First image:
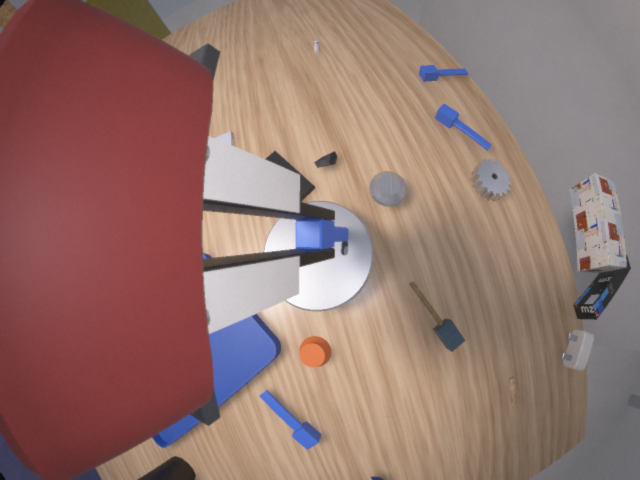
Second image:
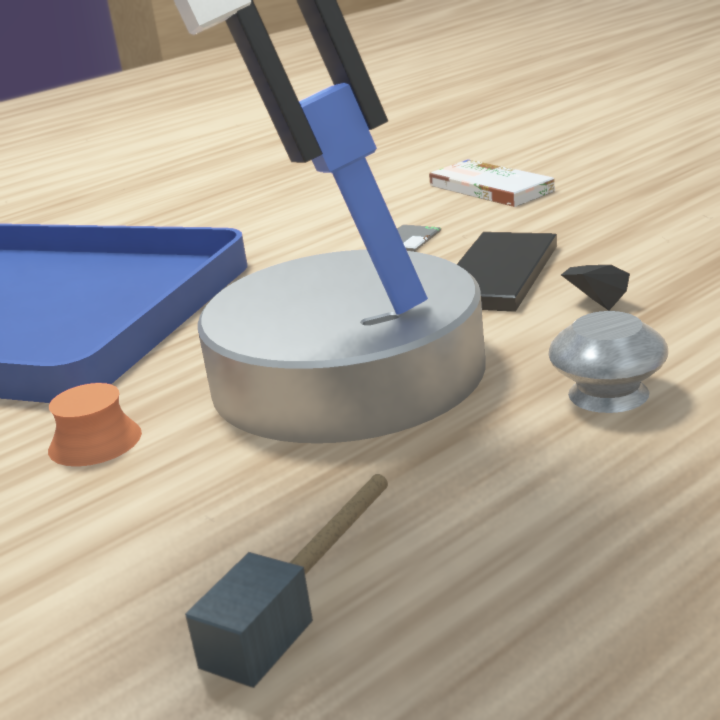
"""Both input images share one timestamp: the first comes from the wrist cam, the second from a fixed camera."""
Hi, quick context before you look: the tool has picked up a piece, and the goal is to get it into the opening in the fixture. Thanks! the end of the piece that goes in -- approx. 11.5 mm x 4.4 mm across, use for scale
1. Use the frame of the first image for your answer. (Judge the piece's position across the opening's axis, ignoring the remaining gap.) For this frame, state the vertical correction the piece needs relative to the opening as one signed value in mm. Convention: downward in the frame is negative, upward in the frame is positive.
-11 mm

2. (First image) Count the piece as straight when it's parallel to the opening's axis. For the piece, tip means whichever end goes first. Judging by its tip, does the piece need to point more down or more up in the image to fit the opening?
down

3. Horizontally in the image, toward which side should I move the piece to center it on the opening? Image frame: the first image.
The left.

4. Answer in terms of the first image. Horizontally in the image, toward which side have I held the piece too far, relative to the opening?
The right.

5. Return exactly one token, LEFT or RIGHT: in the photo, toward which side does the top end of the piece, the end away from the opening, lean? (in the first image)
LEFT
